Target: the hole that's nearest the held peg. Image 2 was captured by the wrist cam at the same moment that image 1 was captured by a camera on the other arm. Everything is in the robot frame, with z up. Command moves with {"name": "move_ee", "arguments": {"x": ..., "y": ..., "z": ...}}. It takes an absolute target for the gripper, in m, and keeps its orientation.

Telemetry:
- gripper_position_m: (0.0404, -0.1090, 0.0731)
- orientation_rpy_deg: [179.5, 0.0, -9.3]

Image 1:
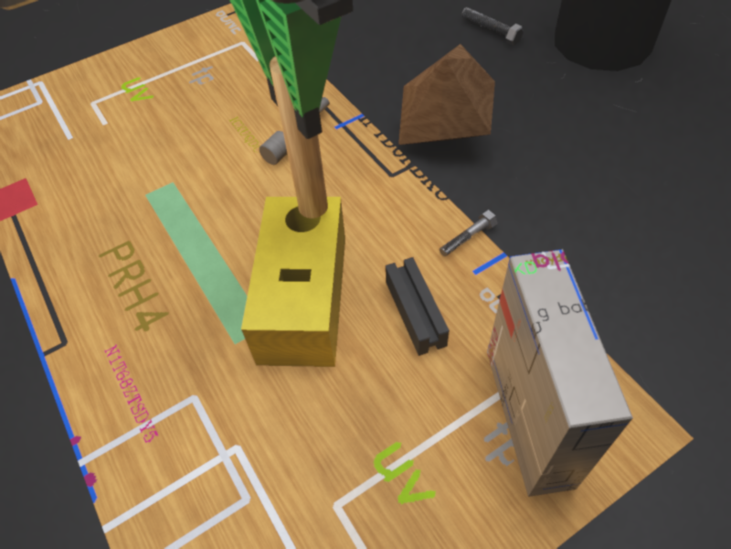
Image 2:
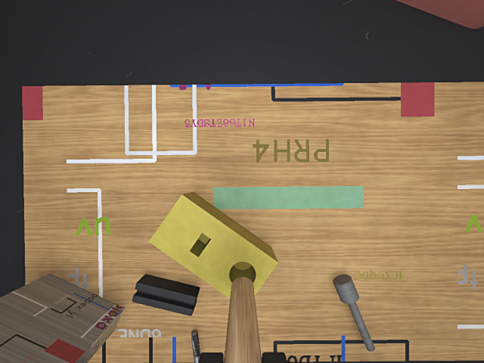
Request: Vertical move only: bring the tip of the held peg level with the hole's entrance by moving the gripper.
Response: {"name": "move_ee", "arguments": {"x": 0.0404, "y": -0.1090, "z": 0.0685}}
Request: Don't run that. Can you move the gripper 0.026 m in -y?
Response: {"name": "move_ee", "arguments": {"x": 0.0404, "y": -0.1350, "z": 0.0731}}
